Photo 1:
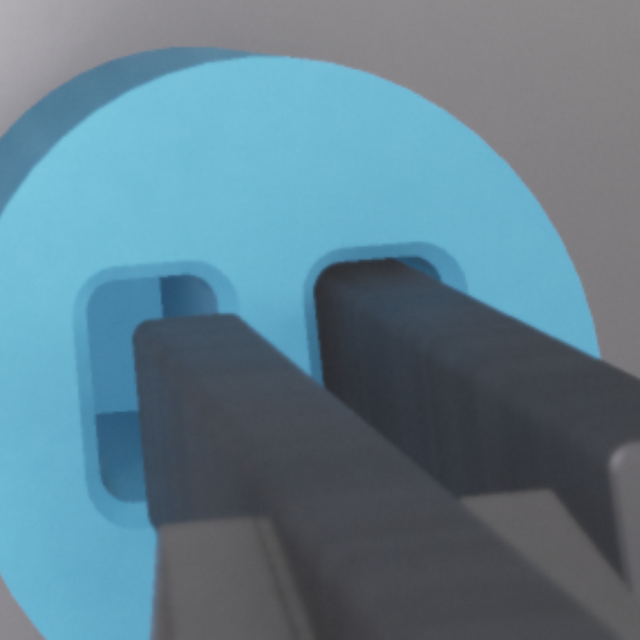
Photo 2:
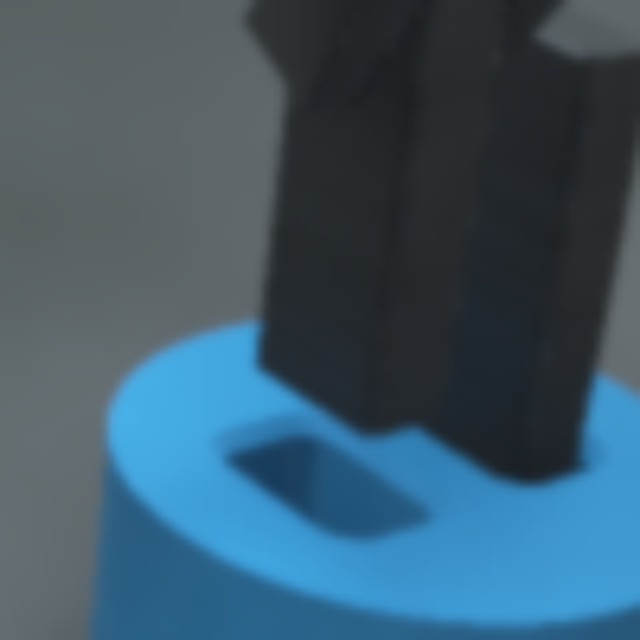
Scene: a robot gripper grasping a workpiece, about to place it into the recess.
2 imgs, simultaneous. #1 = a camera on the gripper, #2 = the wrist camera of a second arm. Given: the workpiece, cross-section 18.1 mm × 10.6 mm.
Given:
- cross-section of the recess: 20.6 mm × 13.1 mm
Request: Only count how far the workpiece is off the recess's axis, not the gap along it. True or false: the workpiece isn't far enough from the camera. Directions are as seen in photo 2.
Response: False

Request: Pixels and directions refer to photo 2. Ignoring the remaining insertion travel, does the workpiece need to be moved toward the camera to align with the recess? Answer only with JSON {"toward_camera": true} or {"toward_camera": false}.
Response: {"toward_camera": true}

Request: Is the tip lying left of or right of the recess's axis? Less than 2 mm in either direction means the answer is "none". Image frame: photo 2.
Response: none

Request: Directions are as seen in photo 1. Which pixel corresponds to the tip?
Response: [197, 420]

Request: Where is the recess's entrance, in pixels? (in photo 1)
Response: [163, 392]

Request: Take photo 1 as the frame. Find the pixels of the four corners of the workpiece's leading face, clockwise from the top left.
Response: [129, 319], [245, 310], [266, 523], [148, 534]

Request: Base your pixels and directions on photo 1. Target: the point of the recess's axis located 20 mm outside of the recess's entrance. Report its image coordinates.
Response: [226, 474]

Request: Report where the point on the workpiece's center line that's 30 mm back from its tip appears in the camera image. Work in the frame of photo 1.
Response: [326, 582]

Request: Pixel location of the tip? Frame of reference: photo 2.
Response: [346, 392]

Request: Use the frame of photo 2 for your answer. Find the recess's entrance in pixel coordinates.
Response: [329, 473]

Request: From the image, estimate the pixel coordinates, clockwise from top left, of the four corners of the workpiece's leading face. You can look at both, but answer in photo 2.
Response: [246, 365], [327, 344], [448, 420], [366, 444]

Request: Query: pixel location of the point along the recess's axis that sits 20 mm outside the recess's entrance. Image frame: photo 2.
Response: [356, 288]

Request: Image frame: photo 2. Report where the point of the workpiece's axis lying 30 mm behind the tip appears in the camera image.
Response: [386, 101]

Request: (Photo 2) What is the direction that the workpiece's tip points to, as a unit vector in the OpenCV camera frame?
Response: [-0.05, 0.83, 0.55]

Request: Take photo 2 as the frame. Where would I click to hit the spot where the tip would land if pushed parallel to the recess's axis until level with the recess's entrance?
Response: [335, 470]

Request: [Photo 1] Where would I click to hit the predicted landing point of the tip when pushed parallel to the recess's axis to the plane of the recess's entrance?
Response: [172, 389]
